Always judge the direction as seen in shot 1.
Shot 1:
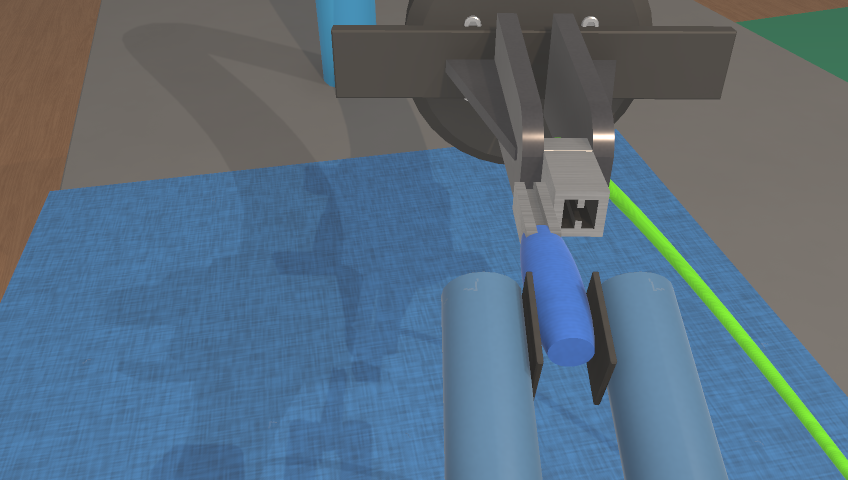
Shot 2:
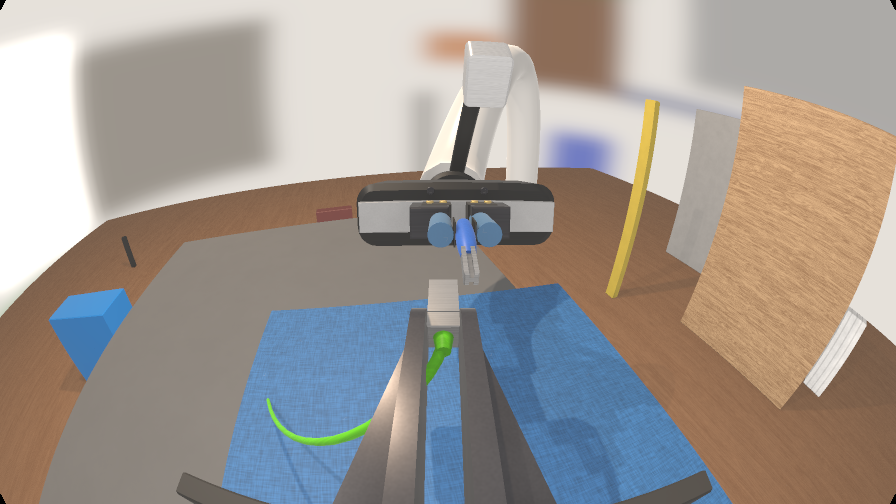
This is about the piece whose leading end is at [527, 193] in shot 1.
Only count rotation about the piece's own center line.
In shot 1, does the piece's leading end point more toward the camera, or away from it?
Away
